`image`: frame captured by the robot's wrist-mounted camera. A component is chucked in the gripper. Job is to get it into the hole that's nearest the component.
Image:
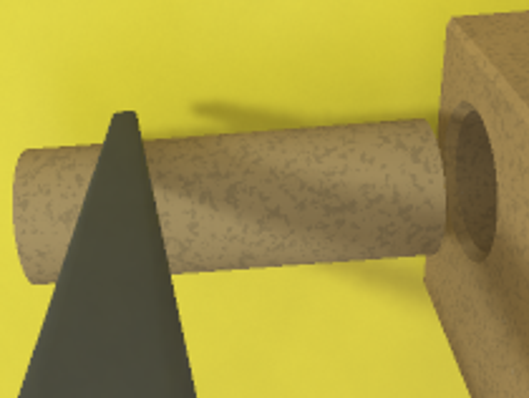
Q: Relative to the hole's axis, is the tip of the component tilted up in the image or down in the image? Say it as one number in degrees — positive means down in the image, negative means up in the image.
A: 0

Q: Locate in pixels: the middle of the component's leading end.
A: x=425, y=186

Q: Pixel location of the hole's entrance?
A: x=468, y=181

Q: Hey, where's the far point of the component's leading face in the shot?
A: x=409, y=187

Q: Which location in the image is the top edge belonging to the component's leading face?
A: x=419, y=118

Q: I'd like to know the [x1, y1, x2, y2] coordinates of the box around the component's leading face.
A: [408, 118, 445, 254]

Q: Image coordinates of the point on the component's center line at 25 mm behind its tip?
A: x=302, y=195

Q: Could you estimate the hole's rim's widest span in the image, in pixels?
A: 142

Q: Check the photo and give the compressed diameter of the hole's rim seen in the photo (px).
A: 45

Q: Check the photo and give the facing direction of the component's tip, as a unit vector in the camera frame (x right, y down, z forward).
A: [1.00, -0.08, -0.01]

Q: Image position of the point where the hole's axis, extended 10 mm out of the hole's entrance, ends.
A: x=418, y=185

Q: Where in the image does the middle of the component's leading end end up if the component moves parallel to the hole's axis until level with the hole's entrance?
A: x=467, y=183

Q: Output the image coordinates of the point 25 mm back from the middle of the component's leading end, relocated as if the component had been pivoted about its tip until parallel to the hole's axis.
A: x=302, y=195
